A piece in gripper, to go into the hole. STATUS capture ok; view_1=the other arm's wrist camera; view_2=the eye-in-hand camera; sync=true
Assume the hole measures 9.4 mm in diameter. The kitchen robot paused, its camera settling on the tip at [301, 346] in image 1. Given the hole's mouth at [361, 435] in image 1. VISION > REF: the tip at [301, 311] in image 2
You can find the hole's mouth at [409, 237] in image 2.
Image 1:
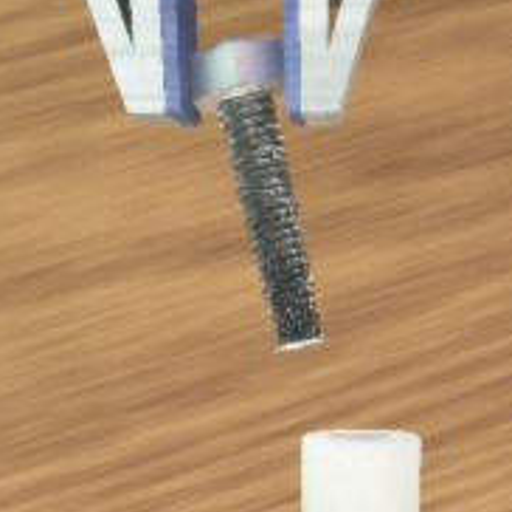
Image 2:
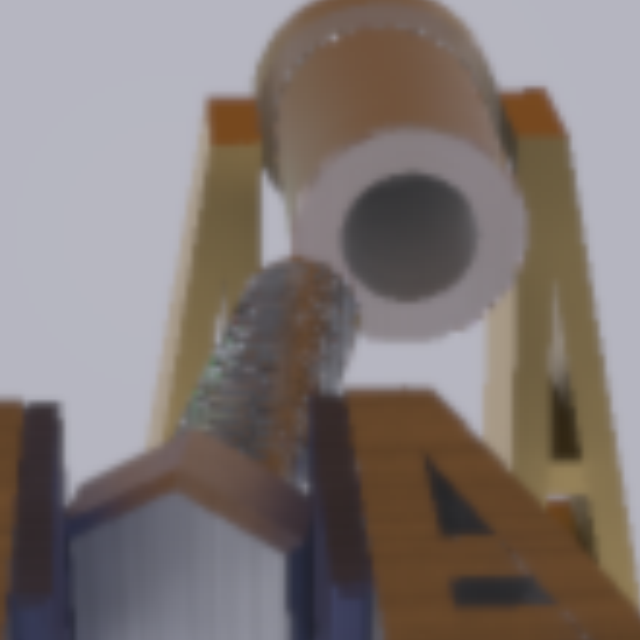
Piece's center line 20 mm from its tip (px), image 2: [243, 449]
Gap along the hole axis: 12.0 mm
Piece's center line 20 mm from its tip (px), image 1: [266, 194]
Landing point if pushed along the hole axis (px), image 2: [291, 243]
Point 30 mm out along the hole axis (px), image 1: [361, 206]
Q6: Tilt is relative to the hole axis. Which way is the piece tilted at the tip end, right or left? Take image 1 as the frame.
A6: Right
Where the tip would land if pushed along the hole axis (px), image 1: [302, 435]
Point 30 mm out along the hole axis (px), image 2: [461, 426]
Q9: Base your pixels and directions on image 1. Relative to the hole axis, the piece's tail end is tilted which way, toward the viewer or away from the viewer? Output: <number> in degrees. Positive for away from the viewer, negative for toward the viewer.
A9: 0.0
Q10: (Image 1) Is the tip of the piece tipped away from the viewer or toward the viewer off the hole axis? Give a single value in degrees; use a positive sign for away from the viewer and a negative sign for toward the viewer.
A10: 0.0
